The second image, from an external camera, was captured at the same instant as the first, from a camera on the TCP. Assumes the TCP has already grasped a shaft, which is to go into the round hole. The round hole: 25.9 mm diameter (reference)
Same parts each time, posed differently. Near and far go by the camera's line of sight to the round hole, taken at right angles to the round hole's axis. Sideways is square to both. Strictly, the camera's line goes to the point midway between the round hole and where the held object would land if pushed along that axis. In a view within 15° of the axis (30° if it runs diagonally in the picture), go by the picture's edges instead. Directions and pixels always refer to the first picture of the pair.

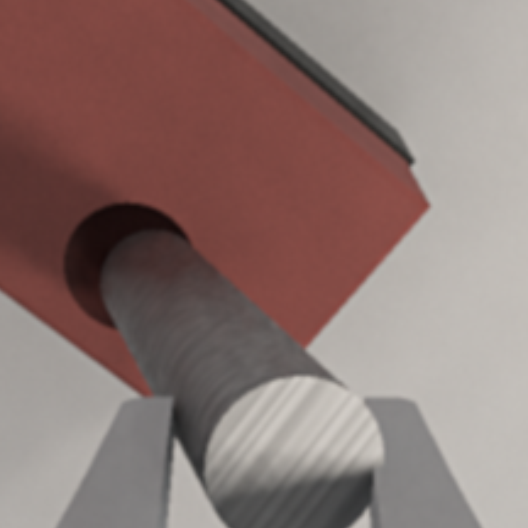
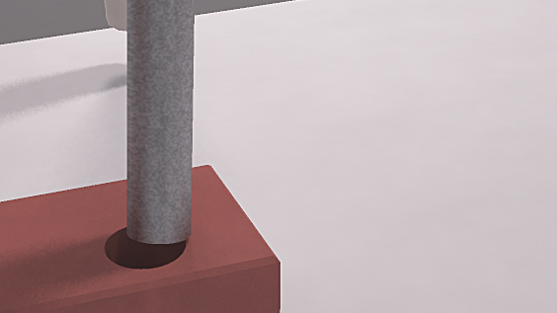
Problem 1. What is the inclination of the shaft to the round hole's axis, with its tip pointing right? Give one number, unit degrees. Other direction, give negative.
-11

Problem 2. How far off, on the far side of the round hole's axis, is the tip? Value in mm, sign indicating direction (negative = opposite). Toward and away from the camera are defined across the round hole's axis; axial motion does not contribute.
+0.4
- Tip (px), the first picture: [154, 283]
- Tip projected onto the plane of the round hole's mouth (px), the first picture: [155, 279]
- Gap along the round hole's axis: 2.7 mm

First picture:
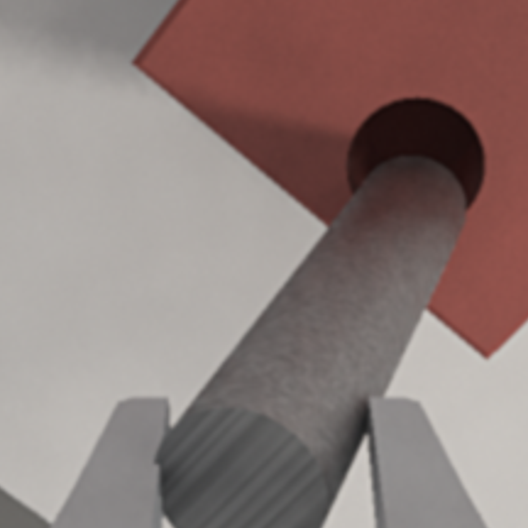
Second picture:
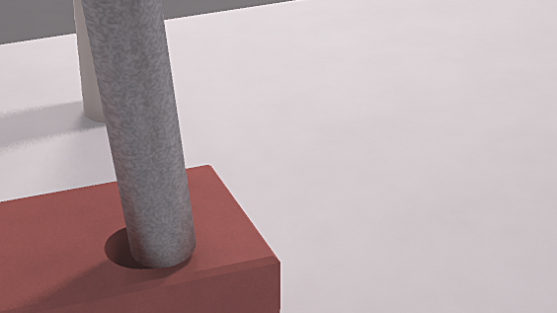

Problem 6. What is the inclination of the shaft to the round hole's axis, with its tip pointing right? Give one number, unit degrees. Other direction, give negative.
+8

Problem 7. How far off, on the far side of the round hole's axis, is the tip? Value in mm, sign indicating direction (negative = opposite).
+7.4
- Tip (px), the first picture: [411, 209]
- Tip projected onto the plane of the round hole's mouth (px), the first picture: [412, 205]
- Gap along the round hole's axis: 2.7 mm

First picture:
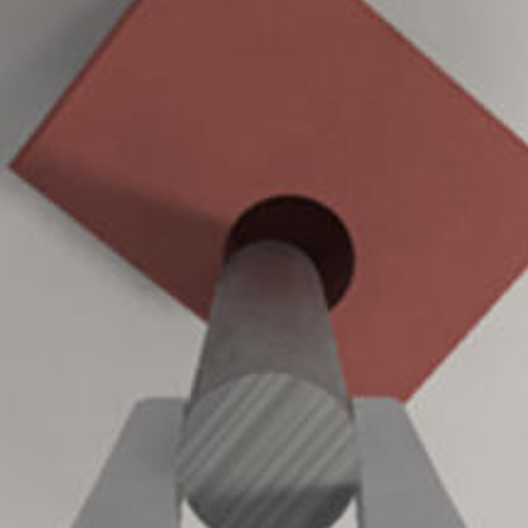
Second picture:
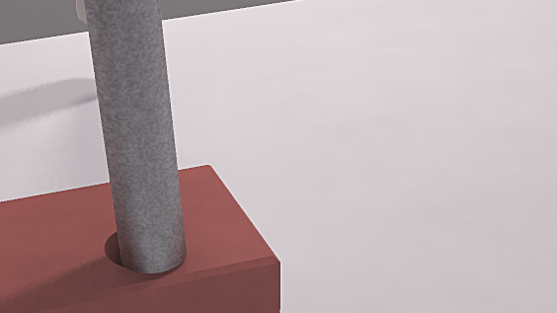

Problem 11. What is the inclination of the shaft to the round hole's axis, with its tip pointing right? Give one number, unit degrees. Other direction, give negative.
0

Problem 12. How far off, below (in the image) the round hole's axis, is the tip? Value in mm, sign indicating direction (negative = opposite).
+6.2
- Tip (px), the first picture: [269, 293]
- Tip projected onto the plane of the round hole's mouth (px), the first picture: [269, 292]
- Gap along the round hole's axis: 0.8 mm

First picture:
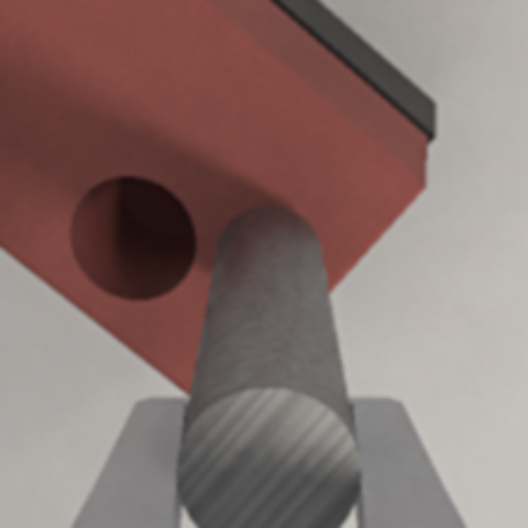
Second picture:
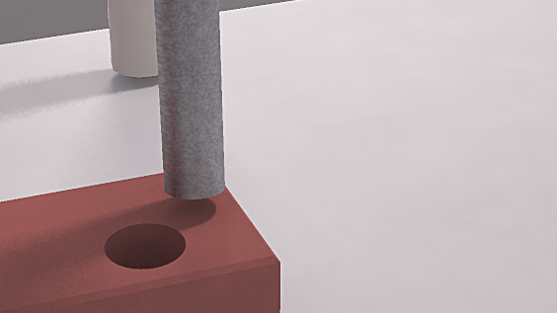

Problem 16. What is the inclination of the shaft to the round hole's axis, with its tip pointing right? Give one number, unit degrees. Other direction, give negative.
-4
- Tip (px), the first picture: [268, 257]
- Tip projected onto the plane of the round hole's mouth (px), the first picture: [273, 246]
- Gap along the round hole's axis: 7.1 mm

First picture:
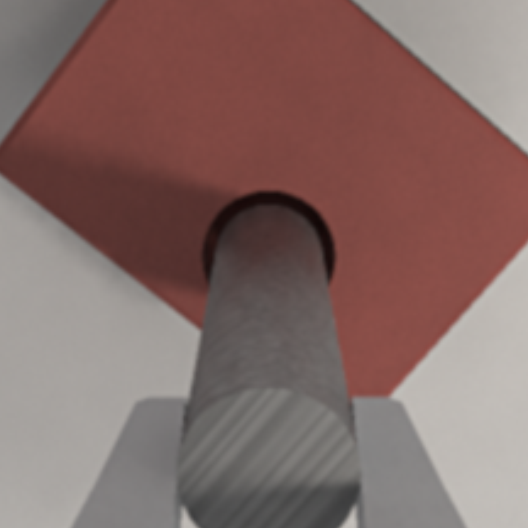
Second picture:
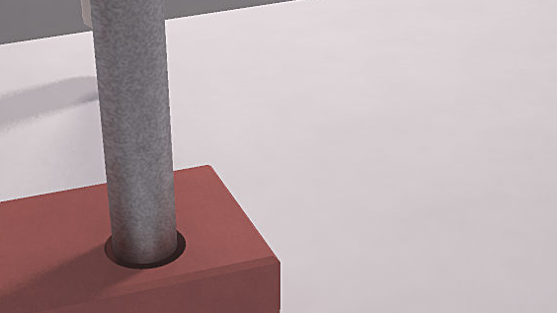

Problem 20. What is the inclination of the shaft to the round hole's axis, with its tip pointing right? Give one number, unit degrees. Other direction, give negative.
0

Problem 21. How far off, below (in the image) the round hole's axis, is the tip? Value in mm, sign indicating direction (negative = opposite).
0.0
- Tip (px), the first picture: [268, 257]
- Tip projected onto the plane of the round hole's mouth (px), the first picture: [268, 257]
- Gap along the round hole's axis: 0.1 mm
